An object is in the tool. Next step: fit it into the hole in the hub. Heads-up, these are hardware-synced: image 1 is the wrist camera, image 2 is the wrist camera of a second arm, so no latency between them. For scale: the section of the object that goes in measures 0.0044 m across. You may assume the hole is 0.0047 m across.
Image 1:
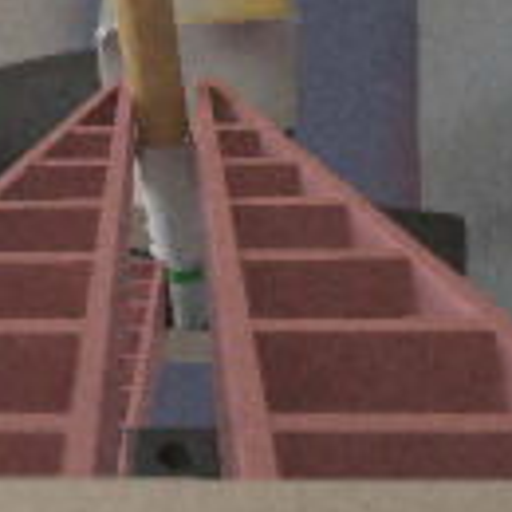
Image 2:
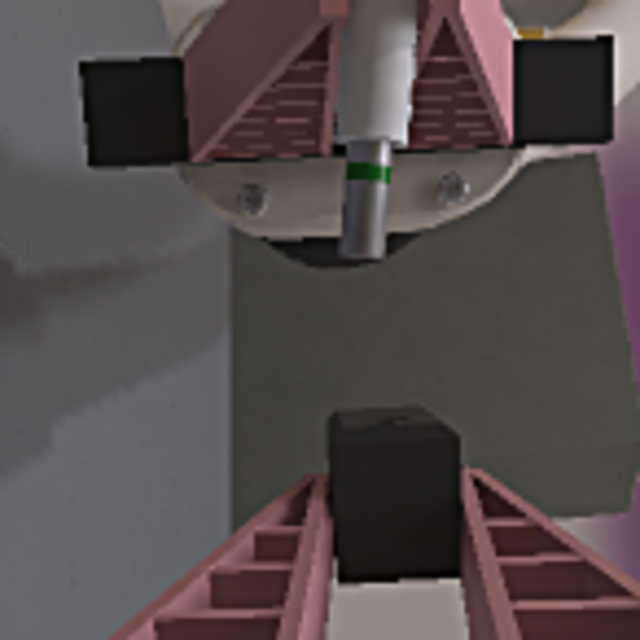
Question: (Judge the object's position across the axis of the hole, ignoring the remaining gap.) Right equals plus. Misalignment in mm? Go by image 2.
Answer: -1.9 mm

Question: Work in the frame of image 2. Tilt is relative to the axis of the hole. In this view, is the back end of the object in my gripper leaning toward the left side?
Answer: No

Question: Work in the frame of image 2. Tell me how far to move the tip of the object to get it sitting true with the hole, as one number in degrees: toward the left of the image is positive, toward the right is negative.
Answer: -7.4°

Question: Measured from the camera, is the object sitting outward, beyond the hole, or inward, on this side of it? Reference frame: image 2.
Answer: Inward
